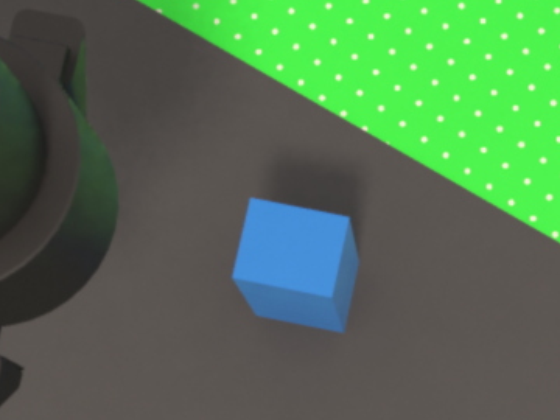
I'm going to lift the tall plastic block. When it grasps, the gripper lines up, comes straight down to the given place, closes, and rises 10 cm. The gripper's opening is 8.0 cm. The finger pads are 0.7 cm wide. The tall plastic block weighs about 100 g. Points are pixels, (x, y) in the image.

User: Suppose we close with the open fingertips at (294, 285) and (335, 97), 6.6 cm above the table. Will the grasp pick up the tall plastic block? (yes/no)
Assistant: no
